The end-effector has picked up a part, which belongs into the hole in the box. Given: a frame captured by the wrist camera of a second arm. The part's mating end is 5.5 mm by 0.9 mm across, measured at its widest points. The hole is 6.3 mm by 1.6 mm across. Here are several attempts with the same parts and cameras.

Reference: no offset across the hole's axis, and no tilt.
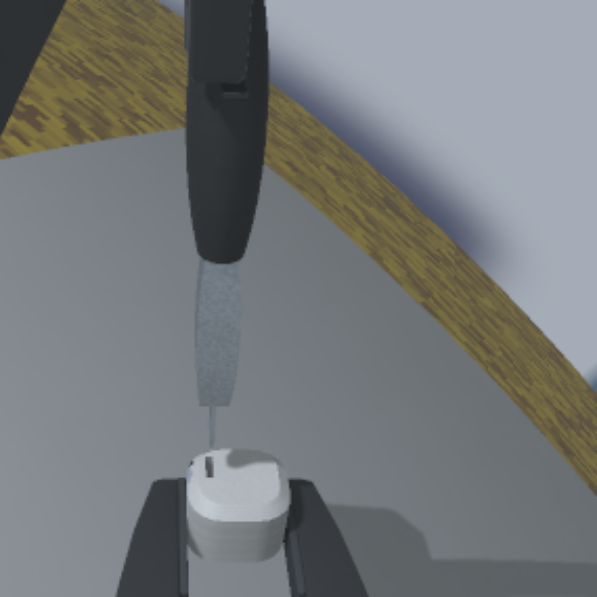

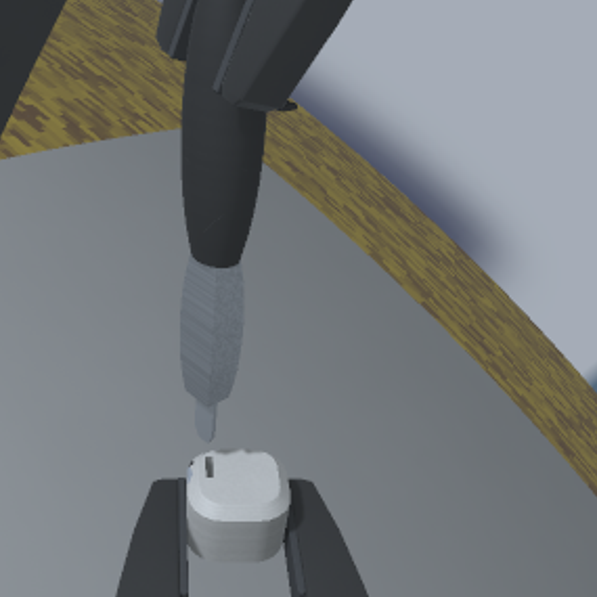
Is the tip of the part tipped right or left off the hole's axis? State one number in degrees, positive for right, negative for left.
-1
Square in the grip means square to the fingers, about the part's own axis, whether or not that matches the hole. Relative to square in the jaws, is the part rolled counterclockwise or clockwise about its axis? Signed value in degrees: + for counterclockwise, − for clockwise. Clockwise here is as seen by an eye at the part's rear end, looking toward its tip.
13
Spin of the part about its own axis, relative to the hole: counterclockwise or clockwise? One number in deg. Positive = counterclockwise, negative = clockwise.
38

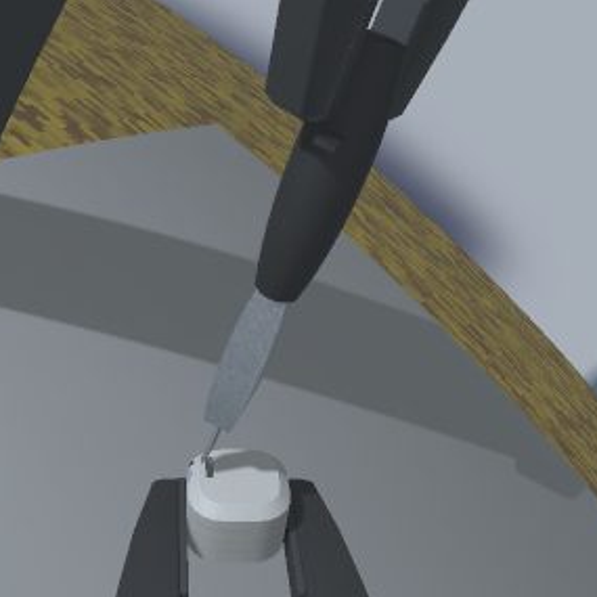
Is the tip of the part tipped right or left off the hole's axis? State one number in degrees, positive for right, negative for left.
-15
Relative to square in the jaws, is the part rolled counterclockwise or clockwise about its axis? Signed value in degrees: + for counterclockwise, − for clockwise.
23
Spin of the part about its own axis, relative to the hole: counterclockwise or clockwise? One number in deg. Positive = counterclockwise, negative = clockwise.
-25

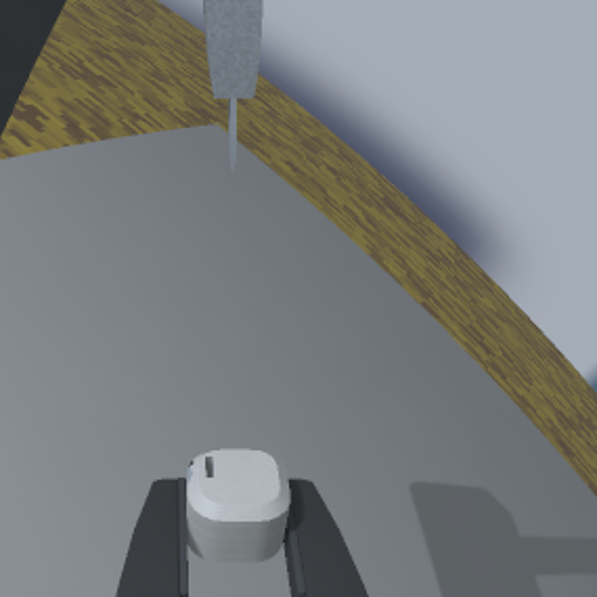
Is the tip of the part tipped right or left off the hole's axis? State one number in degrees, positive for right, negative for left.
2
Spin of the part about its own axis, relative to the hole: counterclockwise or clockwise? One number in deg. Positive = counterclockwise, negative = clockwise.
0

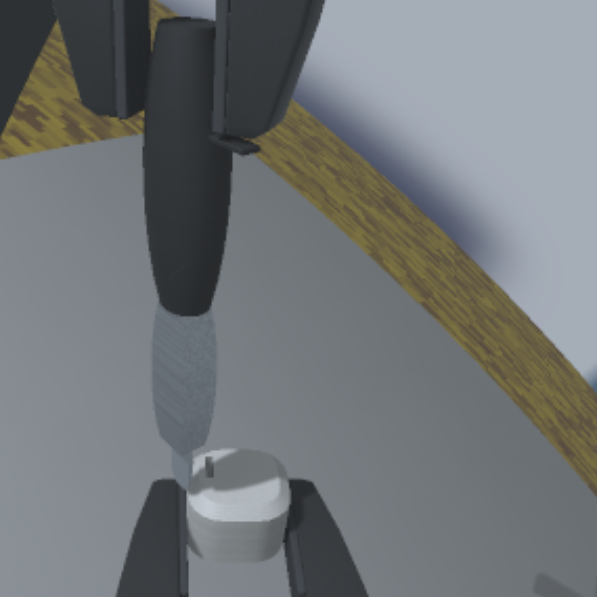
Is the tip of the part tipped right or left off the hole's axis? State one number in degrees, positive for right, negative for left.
0
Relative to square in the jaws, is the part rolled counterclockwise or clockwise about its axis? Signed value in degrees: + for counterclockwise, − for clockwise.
-27
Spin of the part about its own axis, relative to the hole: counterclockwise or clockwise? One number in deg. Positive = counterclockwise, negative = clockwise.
36

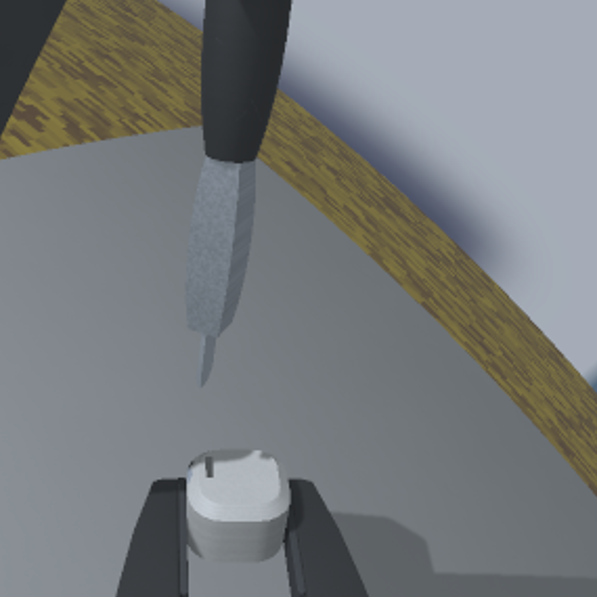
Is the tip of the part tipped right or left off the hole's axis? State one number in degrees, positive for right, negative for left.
-4
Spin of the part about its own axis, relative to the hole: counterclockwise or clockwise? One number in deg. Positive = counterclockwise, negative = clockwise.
-26

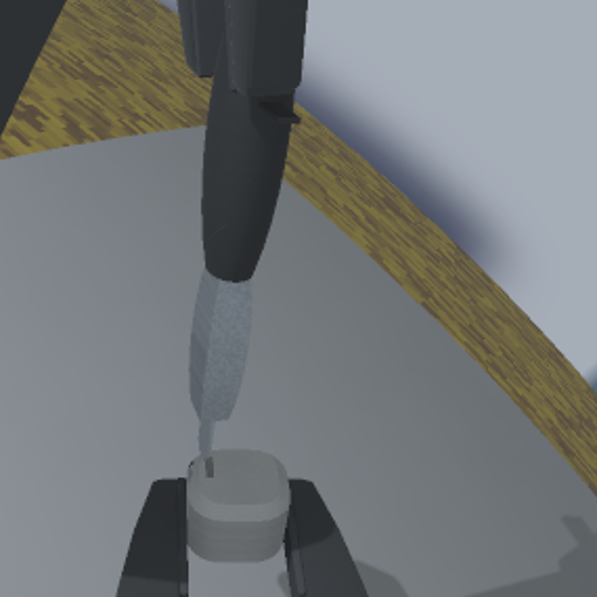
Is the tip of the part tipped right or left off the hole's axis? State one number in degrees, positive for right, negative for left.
-4
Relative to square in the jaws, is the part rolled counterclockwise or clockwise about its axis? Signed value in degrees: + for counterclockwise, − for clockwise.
1
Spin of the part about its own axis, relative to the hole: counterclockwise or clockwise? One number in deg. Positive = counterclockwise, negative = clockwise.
15

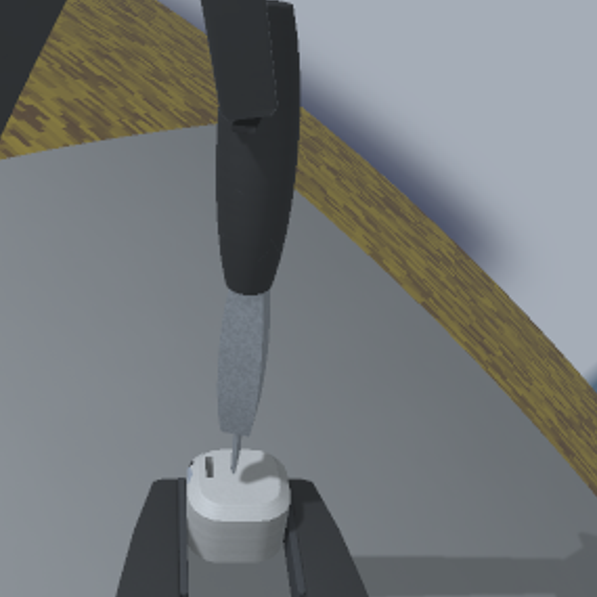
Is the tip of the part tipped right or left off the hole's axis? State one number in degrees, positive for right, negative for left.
0
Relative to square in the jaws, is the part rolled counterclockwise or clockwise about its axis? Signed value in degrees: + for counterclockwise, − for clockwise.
-14
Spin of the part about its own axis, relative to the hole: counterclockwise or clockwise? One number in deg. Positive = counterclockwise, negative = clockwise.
-15
